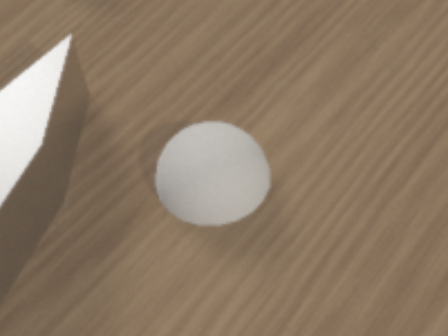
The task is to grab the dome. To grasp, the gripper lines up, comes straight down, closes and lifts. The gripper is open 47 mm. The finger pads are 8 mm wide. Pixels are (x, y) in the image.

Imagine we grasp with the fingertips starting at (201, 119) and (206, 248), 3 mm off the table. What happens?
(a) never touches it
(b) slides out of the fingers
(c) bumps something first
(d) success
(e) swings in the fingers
d
